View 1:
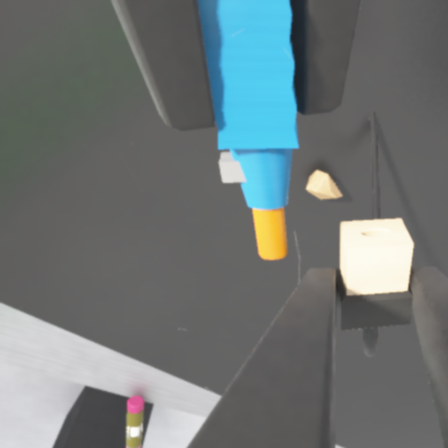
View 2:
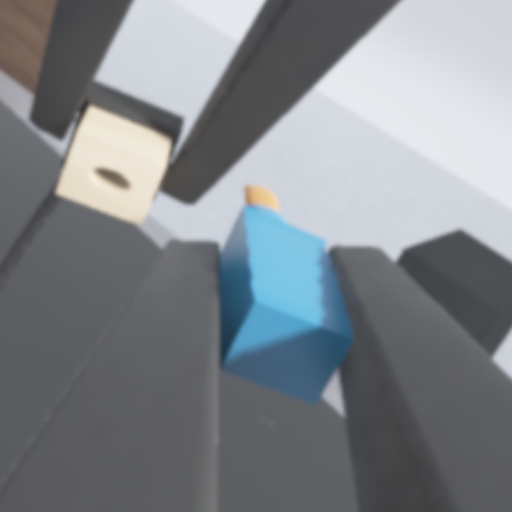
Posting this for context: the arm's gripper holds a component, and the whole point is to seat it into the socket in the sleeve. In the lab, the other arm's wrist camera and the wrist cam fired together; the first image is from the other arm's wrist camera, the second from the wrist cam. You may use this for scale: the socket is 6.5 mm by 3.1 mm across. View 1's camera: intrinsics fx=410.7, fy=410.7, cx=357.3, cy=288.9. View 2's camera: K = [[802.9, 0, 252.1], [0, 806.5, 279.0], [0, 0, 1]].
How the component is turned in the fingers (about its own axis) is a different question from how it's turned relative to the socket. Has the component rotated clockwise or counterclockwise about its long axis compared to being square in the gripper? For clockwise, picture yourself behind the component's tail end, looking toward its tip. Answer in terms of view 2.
clockwise

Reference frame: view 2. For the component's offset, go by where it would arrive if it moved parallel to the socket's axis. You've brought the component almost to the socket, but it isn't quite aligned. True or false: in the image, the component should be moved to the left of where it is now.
True

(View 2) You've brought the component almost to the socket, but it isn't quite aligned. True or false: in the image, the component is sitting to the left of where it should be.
False

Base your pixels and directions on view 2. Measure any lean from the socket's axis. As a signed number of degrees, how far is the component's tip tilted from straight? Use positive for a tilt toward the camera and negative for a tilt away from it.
-4°

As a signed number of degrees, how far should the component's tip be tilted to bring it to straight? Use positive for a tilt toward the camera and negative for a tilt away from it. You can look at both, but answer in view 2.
+4°

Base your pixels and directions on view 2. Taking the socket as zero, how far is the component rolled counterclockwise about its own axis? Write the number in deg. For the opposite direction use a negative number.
-1
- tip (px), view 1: x=273, y=256
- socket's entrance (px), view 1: x=375, y=232
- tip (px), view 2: x=259, y=192
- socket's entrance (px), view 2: x=110, y=179
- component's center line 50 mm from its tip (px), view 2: x=285, y=348
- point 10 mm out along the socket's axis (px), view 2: x=101, y=205
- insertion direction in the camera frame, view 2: [-0.03, -0.48, 0.88]
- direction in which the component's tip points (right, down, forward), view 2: [-0.05, -0.43, 0.90]
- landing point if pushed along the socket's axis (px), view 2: x=259, y=191
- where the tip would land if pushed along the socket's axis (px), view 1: x=273, y=257

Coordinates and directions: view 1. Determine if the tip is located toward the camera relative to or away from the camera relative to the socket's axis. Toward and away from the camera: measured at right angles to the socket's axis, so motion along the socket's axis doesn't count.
toward

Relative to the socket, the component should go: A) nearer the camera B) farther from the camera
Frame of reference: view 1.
B

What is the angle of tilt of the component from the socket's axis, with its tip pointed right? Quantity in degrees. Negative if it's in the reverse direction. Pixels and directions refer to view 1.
-1
